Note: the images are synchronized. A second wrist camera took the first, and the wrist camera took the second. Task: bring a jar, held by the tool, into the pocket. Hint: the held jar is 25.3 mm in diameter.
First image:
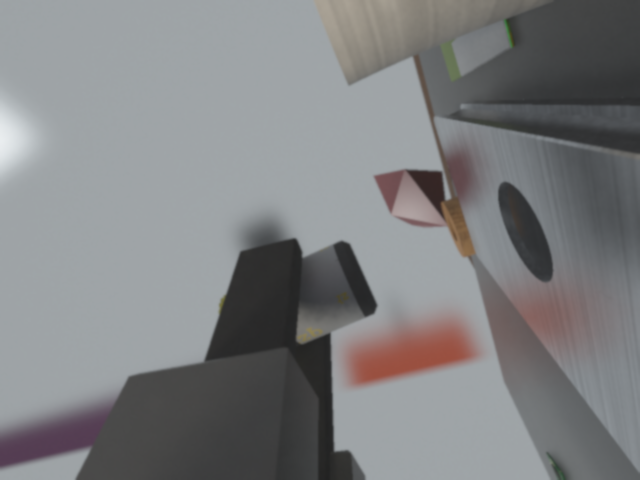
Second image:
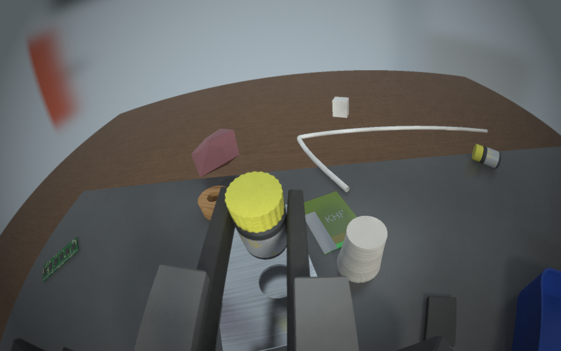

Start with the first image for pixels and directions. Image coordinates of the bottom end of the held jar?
(363,273)

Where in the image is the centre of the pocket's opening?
(522,231)

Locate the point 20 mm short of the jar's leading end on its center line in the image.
(306,298)

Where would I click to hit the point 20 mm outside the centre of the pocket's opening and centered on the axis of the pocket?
(445,257)

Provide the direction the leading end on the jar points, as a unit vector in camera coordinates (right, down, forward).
[0.91, -0.41, -0.11]

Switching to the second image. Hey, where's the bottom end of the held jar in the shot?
(266,240)

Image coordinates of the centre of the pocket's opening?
(277,280)

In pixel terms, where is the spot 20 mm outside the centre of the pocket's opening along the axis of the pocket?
(273,267)

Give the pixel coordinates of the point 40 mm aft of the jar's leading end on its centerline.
(255,200)

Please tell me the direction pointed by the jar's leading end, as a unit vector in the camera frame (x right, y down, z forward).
[0.07, 0.67, 0.74]

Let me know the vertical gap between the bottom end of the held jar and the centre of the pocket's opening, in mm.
44 mm

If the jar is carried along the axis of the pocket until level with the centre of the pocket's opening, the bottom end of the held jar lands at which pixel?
(277,275)

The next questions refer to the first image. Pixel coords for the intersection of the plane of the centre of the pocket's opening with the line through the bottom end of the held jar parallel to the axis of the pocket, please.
(513,222)

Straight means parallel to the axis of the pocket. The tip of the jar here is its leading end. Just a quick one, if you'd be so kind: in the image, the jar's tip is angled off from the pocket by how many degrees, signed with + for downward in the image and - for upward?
-5°

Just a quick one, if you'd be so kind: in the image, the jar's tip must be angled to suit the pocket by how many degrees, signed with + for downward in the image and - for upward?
+5°

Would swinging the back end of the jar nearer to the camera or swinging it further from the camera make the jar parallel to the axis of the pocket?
further

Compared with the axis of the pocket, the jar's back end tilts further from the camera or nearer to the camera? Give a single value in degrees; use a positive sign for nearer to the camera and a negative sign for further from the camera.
10

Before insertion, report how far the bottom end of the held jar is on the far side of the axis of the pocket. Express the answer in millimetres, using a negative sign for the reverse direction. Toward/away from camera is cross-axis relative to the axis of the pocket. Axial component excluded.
4

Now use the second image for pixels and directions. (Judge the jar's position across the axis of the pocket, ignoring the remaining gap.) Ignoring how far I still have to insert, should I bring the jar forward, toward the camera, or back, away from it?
I should bring it forward.
